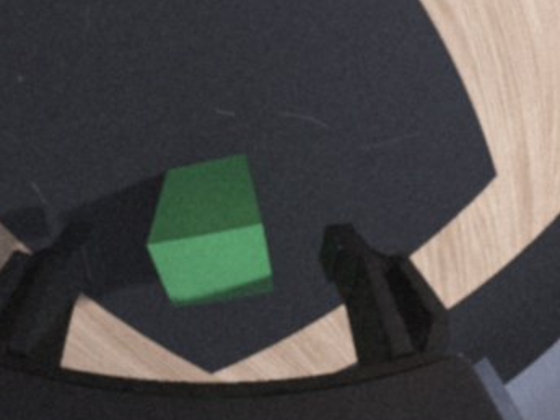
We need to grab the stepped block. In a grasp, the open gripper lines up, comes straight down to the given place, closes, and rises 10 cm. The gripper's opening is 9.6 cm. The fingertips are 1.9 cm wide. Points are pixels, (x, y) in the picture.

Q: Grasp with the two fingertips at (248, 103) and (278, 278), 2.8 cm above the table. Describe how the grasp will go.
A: It's held firmly, and lifts cleanly.
